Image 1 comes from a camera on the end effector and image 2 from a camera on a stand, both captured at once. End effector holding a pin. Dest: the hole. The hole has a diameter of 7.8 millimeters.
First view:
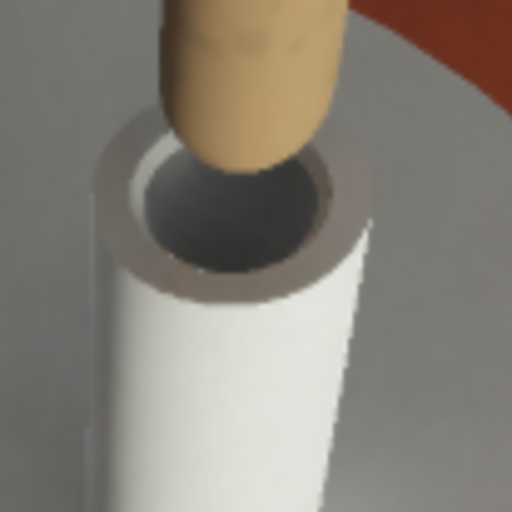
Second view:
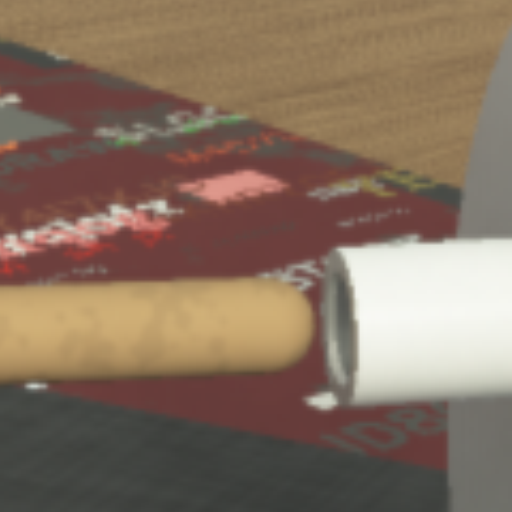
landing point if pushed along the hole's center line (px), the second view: (337,322)
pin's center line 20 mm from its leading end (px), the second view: (60,333)
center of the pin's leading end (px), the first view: (240,145)
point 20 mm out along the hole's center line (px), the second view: (88,343)
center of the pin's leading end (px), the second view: (312,323)

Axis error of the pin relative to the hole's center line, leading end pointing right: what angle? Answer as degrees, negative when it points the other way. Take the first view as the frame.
0
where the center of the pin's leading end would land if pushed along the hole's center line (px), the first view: (236,181)
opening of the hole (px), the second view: (339,327)
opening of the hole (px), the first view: (231,193)
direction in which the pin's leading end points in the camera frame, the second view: [0.98, 0.00, 0.21]
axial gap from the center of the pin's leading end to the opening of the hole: 2 mm

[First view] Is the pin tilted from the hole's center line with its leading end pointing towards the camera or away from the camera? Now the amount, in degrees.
towards, 3°

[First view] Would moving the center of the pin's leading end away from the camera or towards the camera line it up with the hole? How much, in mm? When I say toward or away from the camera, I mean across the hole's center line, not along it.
towards, 1 mm
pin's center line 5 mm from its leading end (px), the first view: (250,45)

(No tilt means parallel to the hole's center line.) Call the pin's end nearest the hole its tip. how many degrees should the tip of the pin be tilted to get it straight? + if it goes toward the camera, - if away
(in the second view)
-2°

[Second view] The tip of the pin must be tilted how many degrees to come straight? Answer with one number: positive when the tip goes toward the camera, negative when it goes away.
-2°
